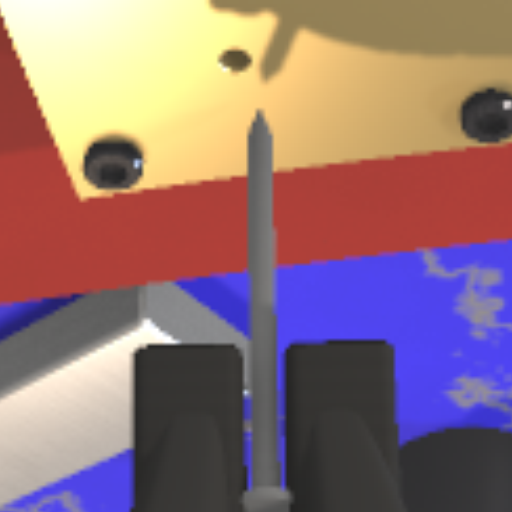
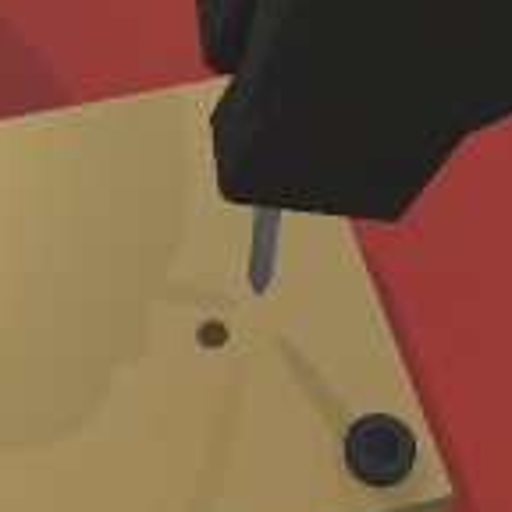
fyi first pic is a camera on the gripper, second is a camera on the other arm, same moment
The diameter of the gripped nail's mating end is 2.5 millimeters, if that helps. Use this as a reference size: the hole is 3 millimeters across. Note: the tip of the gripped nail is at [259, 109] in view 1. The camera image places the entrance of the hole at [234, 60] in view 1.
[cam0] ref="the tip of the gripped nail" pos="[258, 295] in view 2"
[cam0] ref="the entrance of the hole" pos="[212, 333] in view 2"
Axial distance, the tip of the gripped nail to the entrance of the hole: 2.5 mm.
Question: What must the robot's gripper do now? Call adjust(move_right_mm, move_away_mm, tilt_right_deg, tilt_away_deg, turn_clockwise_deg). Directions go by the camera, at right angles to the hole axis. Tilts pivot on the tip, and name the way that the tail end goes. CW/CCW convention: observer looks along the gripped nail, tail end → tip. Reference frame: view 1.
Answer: adjust(-2.5, -4.7, 0, 0, 0)
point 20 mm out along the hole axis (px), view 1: [234, 205]
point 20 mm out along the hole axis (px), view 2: [220, 226]
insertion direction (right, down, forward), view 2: [-0.04, 0.67, 0.74]
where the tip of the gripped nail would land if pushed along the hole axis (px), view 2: [256, 308]
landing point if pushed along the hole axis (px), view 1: [259, 93]

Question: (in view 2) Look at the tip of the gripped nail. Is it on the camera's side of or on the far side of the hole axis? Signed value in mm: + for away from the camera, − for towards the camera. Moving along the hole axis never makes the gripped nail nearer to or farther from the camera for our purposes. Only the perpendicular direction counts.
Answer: 3.3

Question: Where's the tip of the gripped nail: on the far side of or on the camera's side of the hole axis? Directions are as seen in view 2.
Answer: far side
